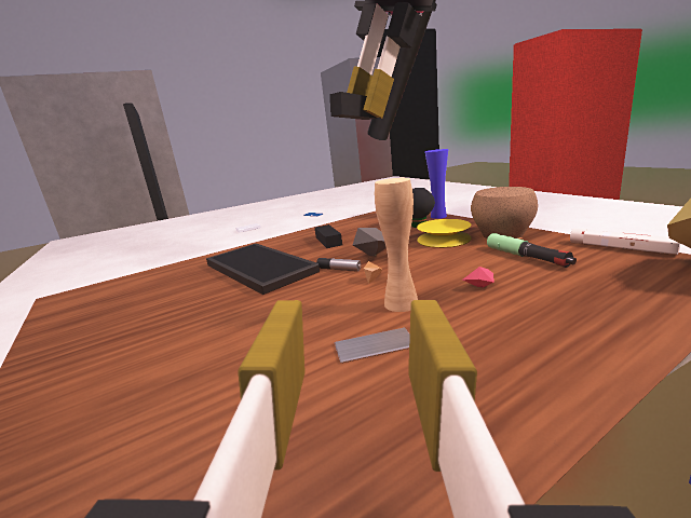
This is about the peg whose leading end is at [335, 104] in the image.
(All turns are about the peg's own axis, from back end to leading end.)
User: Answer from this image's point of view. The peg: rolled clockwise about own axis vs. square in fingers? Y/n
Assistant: No

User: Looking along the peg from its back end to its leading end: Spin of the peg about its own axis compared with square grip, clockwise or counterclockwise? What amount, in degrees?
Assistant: Clockwise, 16 degrees
